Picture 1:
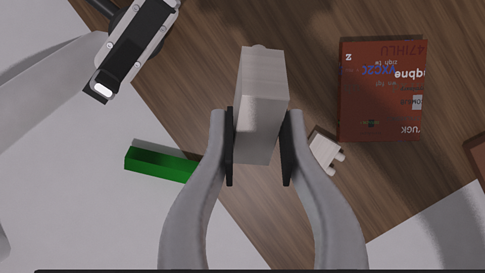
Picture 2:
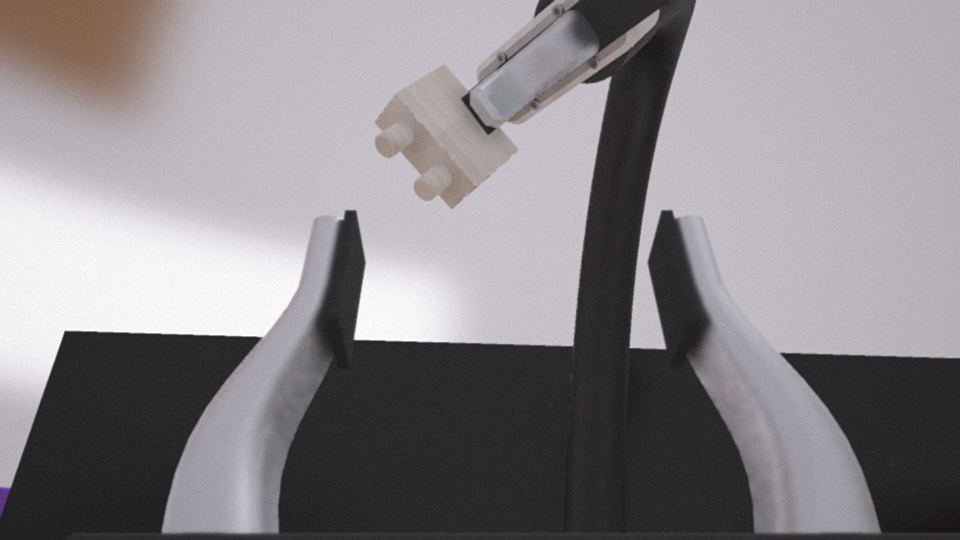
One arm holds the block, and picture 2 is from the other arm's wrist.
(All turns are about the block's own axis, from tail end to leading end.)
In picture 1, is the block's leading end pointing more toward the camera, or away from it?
away

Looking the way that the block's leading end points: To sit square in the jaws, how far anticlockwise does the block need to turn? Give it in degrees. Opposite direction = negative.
7

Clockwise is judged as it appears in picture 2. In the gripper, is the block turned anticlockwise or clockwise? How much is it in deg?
anticlockwise, 7 degrees

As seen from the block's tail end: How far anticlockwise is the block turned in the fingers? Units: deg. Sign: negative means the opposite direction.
-7
